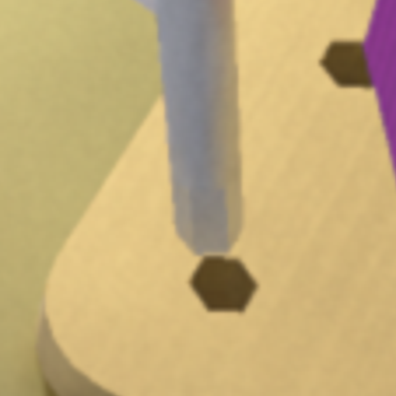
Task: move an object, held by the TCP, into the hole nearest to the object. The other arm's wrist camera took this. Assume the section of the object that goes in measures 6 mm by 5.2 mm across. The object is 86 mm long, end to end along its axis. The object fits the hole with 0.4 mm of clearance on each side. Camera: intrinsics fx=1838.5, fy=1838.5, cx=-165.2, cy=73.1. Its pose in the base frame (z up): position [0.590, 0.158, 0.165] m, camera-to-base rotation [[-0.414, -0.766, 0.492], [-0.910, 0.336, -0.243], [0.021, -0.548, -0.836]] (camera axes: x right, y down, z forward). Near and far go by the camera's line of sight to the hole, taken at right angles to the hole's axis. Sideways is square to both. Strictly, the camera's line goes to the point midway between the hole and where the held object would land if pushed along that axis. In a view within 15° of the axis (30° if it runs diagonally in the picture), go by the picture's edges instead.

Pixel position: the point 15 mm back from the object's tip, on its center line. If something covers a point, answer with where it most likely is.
[202, 126]
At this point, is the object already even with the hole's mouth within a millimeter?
no
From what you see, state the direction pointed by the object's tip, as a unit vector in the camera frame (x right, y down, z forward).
[0.19, 0.65, 0.74]
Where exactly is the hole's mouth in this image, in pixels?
[223, 284]
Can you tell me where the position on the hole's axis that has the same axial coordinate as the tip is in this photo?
[253, 214]
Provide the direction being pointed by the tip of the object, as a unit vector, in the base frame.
[-0.21, -0.13, -0.97]
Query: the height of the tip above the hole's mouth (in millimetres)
14
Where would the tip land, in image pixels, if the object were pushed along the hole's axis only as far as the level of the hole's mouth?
[181, 301]
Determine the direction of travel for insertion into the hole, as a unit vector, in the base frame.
[0.00, 0.00, -1.00]
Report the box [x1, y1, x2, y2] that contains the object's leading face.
[177, 208, 242, 257]
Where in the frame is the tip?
[209, 232]
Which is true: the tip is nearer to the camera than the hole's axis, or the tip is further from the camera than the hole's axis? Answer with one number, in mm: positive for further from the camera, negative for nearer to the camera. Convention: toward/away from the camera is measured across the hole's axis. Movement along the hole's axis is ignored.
-4
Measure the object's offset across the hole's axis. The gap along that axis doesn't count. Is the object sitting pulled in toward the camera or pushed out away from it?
Pulled in toward the camera, 4 mm.
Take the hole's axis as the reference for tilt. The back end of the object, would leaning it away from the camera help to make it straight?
No
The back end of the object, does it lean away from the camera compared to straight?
Yes
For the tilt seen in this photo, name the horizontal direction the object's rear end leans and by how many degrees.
Left, 14°
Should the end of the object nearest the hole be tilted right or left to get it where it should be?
left
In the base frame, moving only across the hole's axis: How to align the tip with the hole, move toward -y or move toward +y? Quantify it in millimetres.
5 mm -y
